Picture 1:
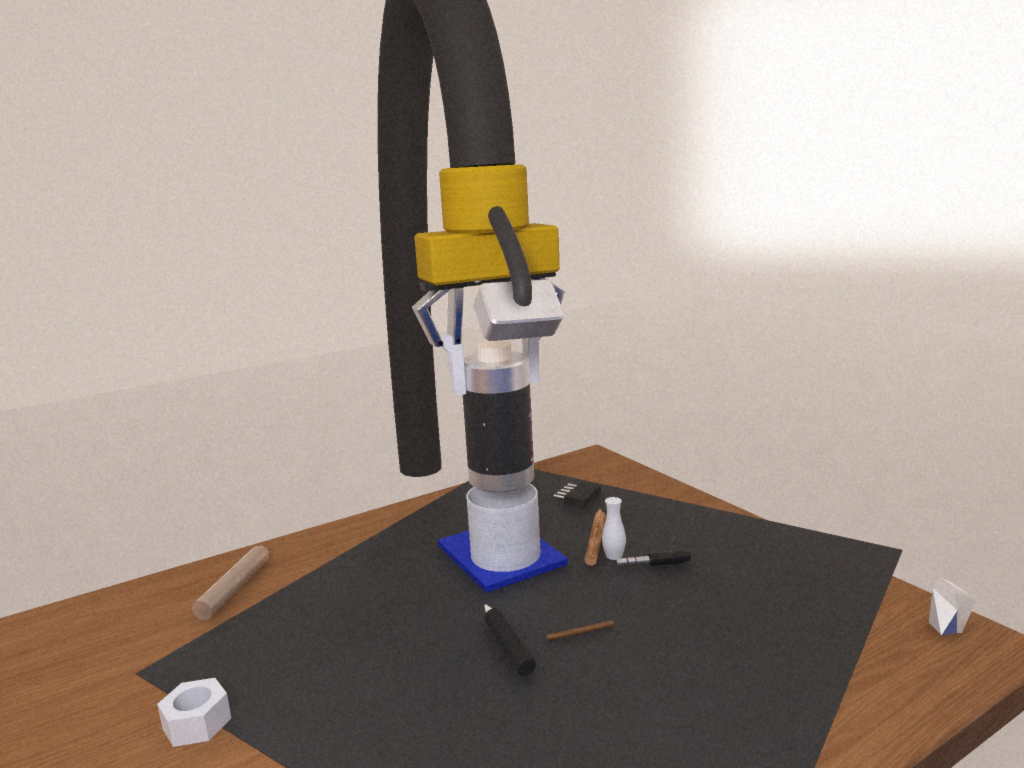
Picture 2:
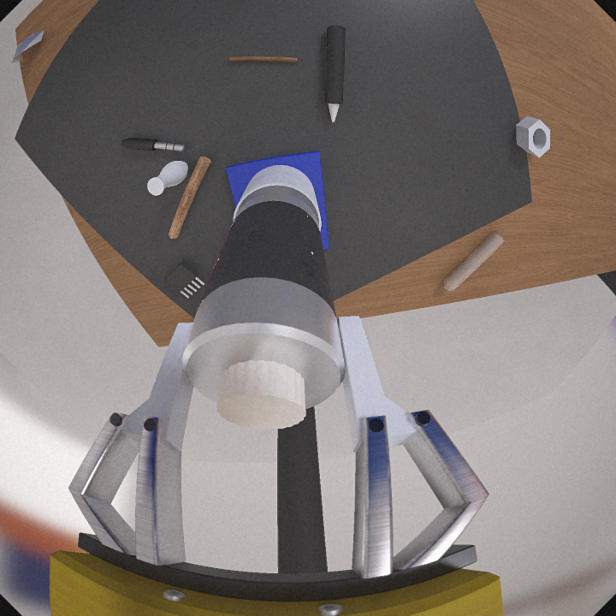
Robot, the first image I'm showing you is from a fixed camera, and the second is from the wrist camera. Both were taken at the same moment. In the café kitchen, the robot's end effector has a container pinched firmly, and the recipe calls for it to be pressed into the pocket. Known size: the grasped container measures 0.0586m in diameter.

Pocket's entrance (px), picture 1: [501, 493]
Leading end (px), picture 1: [501, 479]
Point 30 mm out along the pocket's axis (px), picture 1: [500, 462]
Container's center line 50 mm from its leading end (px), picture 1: [498, 426]
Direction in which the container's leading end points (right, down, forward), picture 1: [0.05, 0.96, 0.28]
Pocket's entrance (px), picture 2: [276, 225]
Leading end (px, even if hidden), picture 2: [275, 232]
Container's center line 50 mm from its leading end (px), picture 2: [270, 276]
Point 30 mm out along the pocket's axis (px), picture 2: [274, 246]
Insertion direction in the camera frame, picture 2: [-0.05, -0.69, 0.72]
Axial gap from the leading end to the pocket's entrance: 14.2 mm
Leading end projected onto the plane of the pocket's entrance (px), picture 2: [276, 224]
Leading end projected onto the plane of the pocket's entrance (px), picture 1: [502, 494]
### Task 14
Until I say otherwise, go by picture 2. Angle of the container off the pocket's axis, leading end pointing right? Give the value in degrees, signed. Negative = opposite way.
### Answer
0
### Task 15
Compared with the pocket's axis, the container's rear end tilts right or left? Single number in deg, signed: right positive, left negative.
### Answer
0
